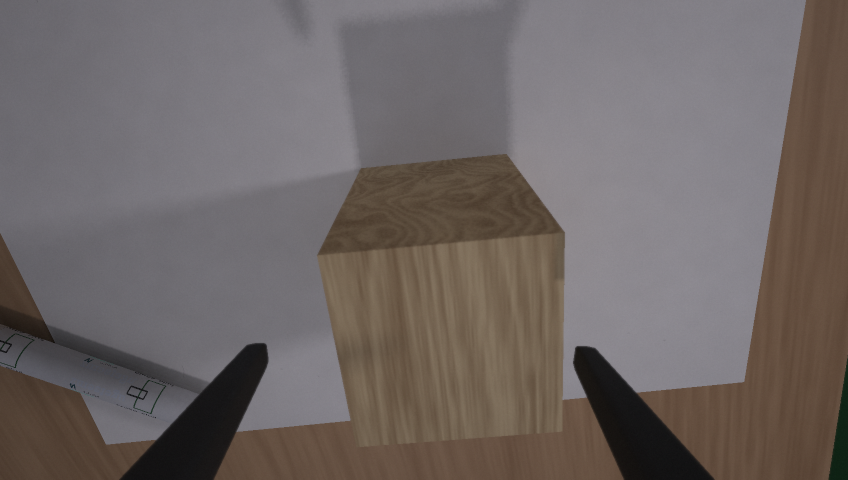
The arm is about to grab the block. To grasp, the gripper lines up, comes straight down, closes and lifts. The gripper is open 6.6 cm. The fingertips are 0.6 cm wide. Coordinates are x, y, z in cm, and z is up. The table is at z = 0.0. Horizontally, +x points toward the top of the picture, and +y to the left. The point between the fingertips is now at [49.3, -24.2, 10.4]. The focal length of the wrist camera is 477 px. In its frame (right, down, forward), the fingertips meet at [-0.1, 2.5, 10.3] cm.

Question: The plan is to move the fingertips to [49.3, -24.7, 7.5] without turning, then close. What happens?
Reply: It's held firmly, and lifts cleanly.

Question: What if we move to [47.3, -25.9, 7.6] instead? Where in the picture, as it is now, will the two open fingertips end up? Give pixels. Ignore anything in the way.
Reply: [366, 354] and [597, 356]

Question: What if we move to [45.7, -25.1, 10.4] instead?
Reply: [323, 476] and [593, 478]

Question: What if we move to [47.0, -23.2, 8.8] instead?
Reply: [261, 390] and [510, 392]

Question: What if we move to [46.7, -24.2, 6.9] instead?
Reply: [313, 355] and [530, 357]

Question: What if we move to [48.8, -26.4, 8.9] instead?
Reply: [379, 332] and [644, 335]

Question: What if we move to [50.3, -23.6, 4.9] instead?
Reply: [297, 220] and [508, 222]

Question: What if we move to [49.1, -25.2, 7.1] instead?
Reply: [341, 289] and [576, 291]

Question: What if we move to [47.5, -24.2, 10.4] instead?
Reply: [277, 417] and [564, 420]
